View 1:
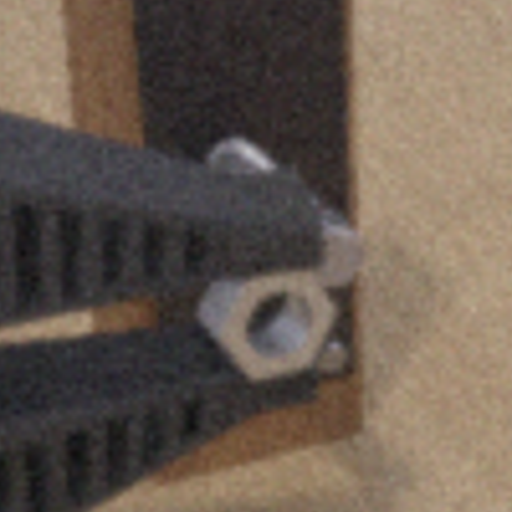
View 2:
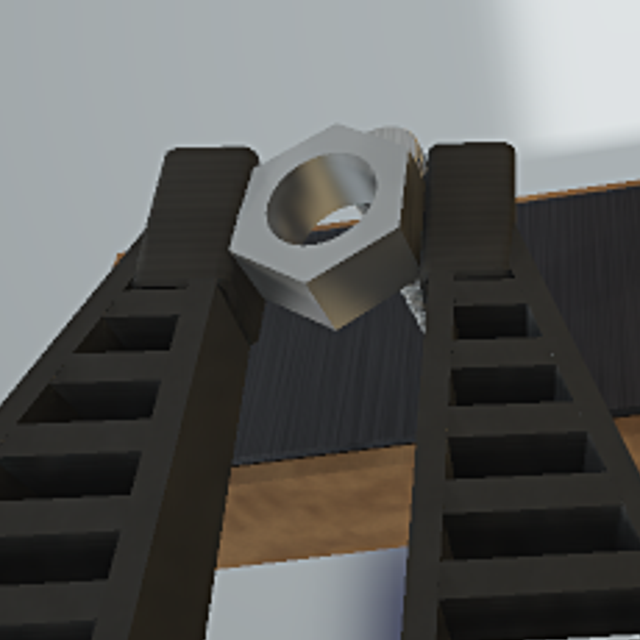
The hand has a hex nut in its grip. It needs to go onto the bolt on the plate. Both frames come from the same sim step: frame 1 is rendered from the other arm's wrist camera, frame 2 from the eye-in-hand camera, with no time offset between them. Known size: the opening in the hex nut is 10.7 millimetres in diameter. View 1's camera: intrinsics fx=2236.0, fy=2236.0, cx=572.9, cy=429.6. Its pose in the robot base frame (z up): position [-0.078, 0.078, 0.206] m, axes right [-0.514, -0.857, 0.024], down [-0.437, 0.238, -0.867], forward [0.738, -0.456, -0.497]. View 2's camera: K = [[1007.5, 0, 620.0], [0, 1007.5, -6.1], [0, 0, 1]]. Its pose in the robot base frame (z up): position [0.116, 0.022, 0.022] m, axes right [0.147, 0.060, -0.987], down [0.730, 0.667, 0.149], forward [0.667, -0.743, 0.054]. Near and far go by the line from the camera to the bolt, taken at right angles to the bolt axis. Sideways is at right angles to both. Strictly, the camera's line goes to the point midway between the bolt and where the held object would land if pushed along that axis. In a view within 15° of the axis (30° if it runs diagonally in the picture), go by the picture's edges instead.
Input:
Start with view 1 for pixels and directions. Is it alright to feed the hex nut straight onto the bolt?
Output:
Not yet. Shift the hex nut 12.9 mm toward the top of the picture and 9.6 mm away from the viewer. Then push it straight on.
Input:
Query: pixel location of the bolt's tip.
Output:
(337, 259)
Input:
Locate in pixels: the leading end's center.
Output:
(255, 301)
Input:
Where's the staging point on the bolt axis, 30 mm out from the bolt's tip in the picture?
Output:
(429, 339)
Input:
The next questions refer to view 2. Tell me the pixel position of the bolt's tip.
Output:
(378, 157)
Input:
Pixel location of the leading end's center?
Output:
(350, 247)
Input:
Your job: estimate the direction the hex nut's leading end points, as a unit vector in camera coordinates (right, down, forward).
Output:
[0.15, 0.73, 0.67]
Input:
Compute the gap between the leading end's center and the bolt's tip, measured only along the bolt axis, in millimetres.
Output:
5.5
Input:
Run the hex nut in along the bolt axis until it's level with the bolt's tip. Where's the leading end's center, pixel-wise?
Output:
(368, 277)
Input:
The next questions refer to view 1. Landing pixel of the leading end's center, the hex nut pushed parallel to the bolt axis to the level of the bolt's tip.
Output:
(240, 286)
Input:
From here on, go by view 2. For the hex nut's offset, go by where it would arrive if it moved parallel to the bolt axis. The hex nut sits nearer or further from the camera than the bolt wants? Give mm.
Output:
Nearer, 14.6 mm.
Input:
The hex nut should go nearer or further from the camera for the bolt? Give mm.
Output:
Further, 14.6 mm.
